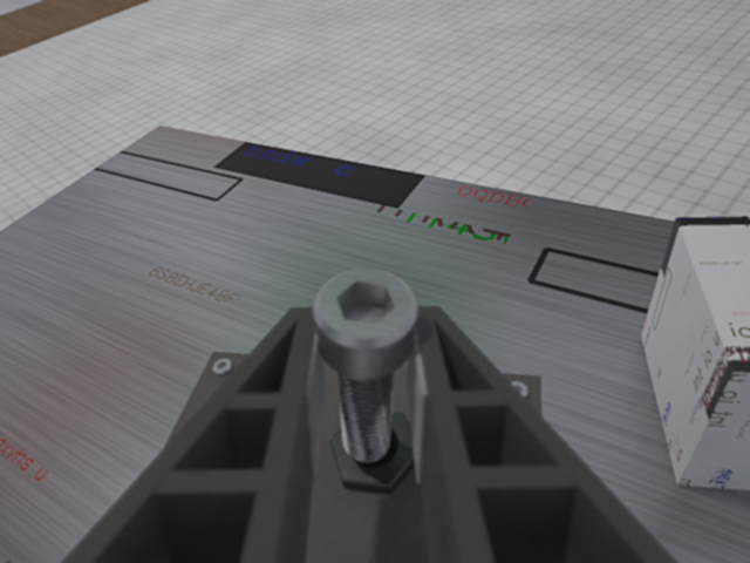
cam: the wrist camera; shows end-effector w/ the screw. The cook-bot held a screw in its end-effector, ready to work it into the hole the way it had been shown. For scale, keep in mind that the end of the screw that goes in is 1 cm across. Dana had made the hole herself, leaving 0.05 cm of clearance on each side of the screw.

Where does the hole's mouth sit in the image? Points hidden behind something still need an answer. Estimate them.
(373, 444)

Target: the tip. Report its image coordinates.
(366, 440)

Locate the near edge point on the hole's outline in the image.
(380, 467)

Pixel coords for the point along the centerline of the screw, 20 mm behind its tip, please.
(366, 391)

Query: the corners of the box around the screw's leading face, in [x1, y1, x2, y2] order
[343, 420, 389, 462]

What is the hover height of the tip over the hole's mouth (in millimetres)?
4.0 mm

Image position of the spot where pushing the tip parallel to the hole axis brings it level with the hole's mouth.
(369, 450)

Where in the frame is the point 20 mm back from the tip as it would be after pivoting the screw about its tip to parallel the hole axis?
(350, 384)

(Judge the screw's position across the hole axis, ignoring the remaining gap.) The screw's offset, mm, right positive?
-1.3 mm

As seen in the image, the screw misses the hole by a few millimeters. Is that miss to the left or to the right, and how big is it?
To the left, 1.3 mm

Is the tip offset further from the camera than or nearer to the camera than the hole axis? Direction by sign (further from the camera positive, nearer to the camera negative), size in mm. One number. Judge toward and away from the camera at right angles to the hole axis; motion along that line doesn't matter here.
-1.0

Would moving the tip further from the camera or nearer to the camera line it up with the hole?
further

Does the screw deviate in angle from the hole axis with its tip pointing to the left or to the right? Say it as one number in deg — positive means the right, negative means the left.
-7.1

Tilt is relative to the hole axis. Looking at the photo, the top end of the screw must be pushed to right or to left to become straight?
left

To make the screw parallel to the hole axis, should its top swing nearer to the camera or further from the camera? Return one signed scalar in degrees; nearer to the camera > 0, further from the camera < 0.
-6.8
